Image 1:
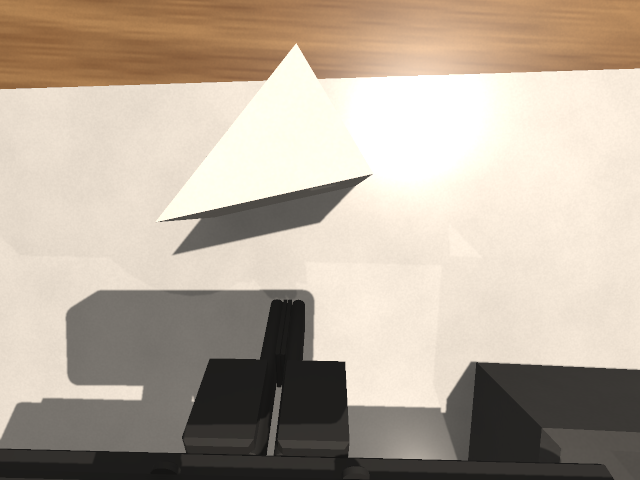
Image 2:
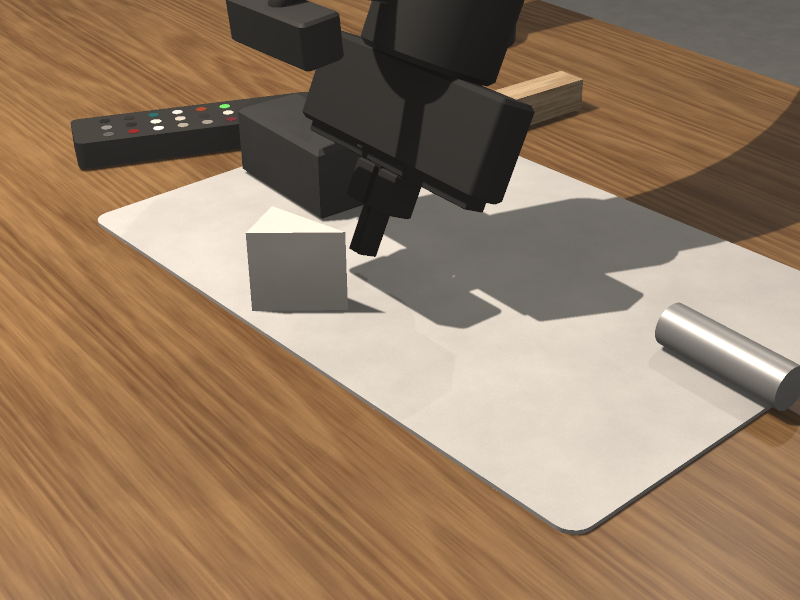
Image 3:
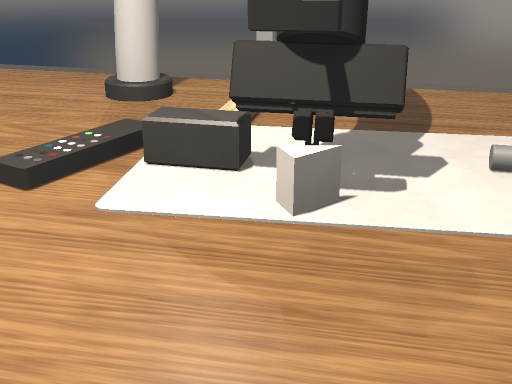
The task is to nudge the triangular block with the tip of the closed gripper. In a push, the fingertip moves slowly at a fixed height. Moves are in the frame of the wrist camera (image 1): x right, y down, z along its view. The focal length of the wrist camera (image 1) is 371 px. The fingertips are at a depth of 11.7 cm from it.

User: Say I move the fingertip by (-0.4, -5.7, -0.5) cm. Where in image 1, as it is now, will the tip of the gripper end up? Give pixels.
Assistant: (273, 131)

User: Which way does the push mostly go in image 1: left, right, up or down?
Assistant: up

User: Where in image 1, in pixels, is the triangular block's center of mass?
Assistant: (284, 160)

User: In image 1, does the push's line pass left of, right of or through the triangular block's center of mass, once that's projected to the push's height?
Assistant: Left of it

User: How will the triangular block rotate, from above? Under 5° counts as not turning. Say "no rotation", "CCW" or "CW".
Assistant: CW

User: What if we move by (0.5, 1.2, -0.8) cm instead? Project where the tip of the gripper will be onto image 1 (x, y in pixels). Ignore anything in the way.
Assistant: (304, 363)

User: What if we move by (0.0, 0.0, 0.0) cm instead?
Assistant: (288, 315)

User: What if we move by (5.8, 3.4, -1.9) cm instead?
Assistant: (504, 461)

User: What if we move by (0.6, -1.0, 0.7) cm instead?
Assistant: (308, 280)

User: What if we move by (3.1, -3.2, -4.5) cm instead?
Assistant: (425, 196)

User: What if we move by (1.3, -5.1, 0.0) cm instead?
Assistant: (330, 152)
